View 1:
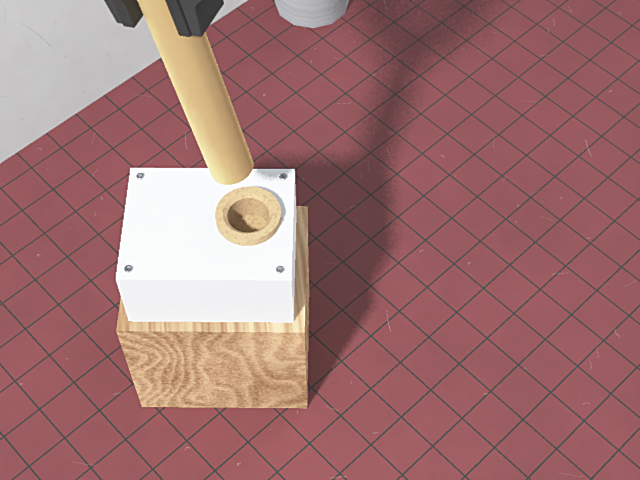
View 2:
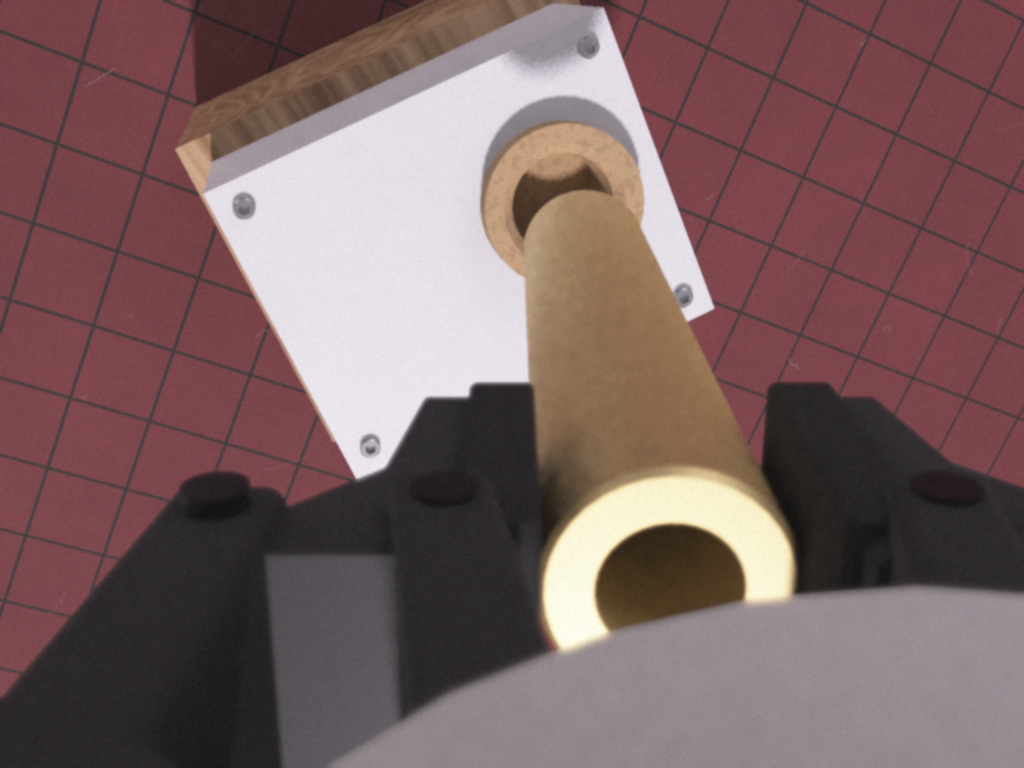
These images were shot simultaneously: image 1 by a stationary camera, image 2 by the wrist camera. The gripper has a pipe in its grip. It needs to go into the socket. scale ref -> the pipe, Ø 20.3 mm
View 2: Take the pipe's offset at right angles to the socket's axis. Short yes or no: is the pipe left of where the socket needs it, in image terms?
Yes
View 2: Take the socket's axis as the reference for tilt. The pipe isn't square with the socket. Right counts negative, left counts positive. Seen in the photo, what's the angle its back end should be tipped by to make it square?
-12°
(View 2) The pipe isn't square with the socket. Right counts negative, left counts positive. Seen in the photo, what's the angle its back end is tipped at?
12°
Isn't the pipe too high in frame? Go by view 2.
No
